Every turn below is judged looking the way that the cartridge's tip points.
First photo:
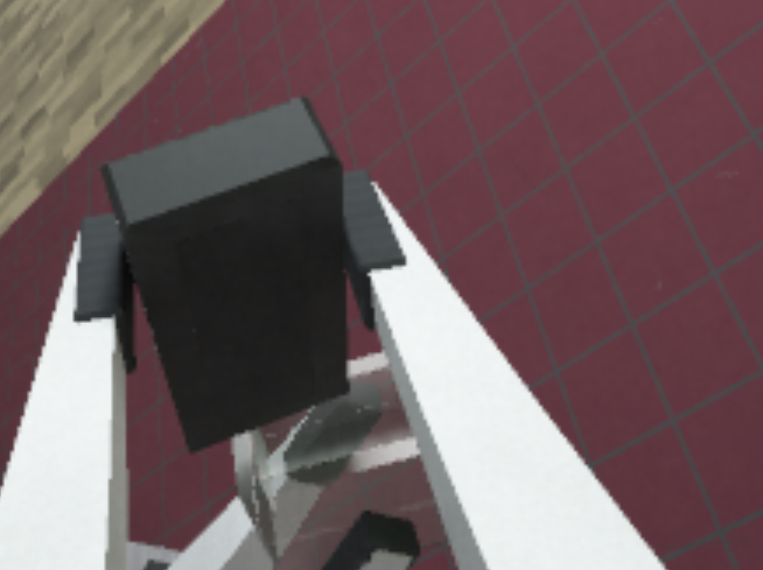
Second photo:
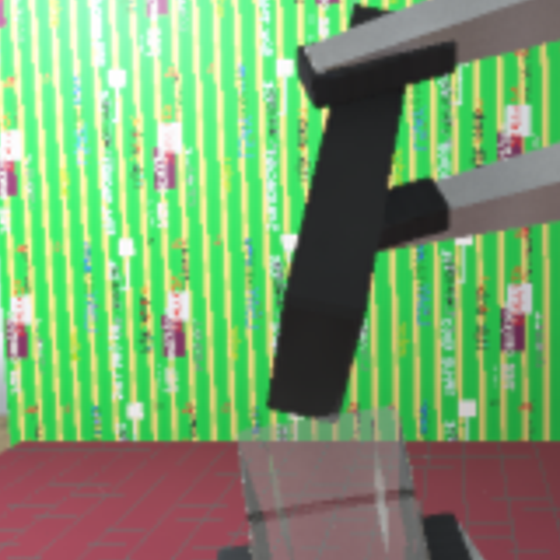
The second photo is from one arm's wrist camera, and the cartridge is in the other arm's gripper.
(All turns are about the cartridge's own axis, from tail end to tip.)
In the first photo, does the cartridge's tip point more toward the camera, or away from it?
Away

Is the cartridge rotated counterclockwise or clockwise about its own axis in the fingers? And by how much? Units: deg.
11° counterclockwise

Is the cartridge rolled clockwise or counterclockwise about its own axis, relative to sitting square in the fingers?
Counterclockwise
